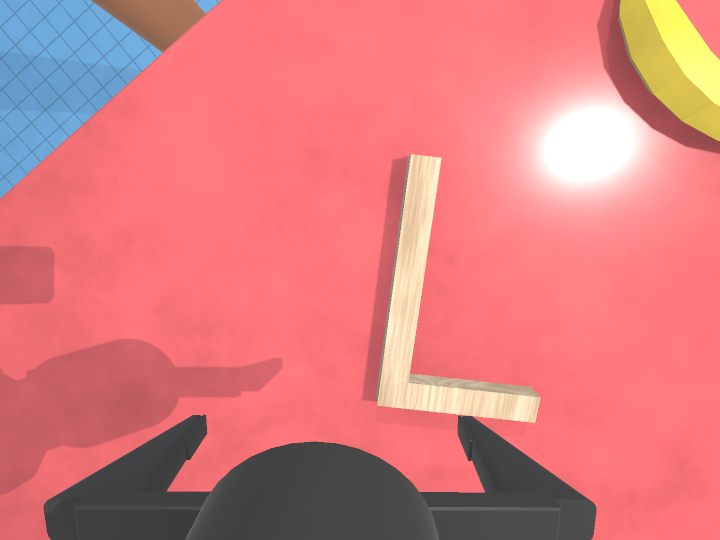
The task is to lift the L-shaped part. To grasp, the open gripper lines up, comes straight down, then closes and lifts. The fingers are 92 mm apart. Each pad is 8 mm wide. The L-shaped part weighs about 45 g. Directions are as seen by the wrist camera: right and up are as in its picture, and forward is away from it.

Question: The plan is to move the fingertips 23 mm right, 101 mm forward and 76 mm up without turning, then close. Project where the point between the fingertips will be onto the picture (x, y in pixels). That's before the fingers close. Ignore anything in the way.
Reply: (380, 238)

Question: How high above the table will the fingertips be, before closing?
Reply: 22 mm

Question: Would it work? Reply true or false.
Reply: false
